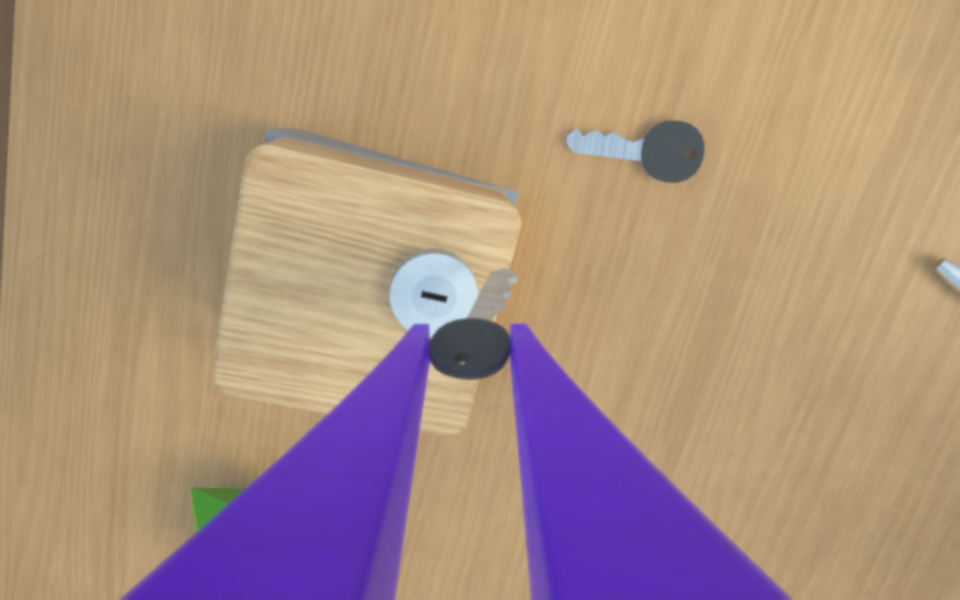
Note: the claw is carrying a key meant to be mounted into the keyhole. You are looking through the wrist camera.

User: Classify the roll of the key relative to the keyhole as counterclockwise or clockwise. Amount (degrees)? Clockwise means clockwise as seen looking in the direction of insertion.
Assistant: counterclockwise, 15 degrees
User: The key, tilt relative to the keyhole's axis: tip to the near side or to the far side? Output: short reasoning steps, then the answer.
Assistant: Tip at (506,271)
30 mm back along its center line: (476,334)
If it were straight, that would be at (520,303)
The difference has a component of 26.7 px to the far side
At about 3.71 px/mm, that's 26.7 / 3.71 = 7.2 mm
Its back end leans asin(7.2 / 30) = 14° that way, so its tip points to the near side
Final answer: near side
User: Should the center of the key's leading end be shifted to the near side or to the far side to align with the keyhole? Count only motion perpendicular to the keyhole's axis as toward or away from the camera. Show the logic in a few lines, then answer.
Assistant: Tip at (506,271), keyhole at (434,296)
Gap along the axis ≈ 15.4 mm
Pushed straight in, it lands at (501,258)
Its miss has a component of 24.0 px to the near side
Scale that way ≈ 3.07 px/mm
Offset = 24.0 / 3.07 = 7.8 mm
Final answer: far side
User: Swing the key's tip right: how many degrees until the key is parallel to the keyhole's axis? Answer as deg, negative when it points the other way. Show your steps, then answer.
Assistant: Tip at (506,271)
30 mm back along its center line: (476,334)
If it were straight, that would be at (520,303)
The difference has a component of 48.7 px left
At about 3.95 px/mm, that's 48.7 / 3.95 = 12.3 mm
Its back end leans asin(12.3 / 30) = 24° that way, so its tip points right
Final answer: -24
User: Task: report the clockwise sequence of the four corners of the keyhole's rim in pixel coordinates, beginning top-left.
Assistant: (421,290), (448,296), (446,303), (420,297)
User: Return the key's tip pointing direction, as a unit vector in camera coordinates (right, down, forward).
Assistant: [0.29, -0.57, 0.77]
